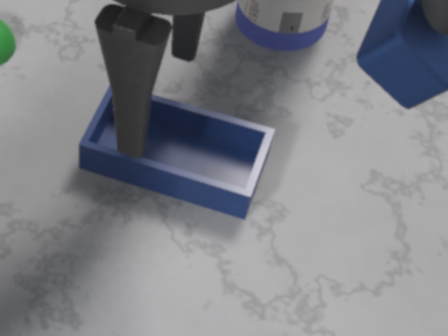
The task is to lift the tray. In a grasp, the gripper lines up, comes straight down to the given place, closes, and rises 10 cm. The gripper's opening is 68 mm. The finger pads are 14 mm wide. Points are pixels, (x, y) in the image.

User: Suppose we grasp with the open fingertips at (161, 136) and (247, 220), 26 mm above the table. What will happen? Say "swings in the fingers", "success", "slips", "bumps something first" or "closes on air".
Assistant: closes on air
